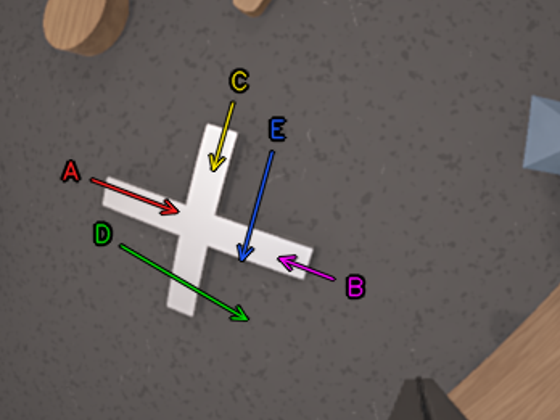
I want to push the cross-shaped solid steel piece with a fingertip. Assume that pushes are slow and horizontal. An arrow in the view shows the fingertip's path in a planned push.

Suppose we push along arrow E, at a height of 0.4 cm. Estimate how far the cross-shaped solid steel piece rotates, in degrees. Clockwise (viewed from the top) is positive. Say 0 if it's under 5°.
22
